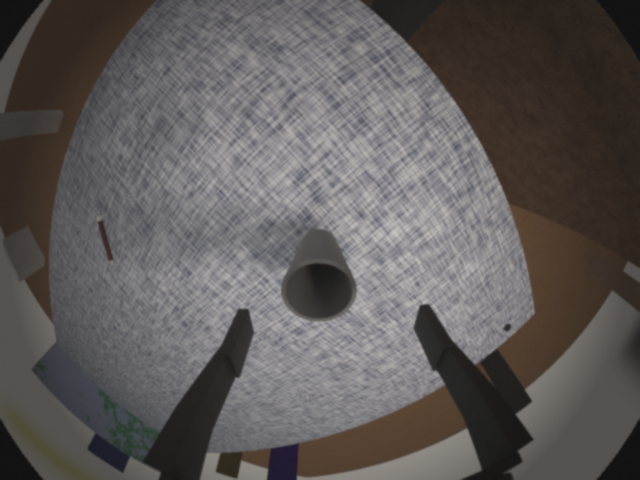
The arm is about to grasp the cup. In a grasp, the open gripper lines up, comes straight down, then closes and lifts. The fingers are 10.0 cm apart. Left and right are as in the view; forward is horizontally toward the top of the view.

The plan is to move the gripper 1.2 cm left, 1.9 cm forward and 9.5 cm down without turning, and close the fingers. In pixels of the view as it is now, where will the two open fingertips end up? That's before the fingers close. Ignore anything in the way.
(263, 236) and (370, 235)

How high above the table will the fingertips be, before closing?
5.0 cm

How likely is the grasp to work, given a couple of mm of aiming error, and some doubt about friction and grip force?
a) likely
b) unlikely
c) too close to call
b
